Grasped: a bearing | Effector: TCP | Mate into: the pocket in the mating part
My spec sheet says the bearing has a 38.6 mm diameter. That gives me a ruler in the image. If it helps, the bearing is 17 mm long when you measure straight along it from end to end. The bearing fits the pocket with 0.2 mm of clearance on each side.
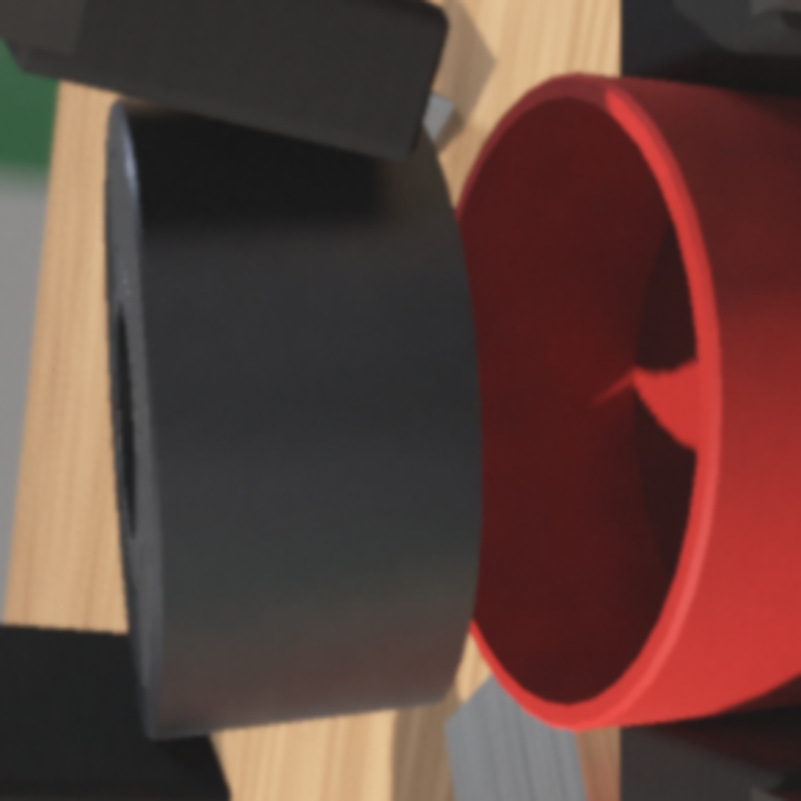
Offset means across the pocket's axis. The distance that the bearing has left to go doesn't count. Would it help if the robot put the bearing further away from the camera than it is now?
No

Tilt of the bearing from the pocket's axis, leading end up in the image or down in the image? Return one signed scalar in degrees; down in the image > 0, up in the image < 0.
-3

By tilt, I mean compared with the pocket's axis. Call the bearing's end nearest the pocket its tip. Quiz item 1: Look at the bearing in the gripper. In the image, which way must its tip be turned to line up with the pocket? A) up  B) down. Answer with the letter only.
B

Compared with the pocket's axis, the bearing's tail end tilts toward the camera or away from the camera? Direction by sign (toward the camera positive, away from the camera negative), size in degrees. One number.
-9
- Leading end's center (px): [404, 405]
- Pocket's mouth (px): [545, 401]
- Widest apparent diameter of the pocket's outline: 608 px
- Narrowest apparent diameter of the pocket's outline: 265 px
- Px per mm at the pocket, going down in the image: 15.5
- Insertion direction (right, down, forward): [0.85, 0.00, 0.53]
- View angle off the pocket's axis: 64°
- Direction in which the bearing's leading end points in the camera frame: [0.92, -0.05, 0.39]
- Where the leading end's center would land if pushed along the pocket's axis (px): [513, 405]
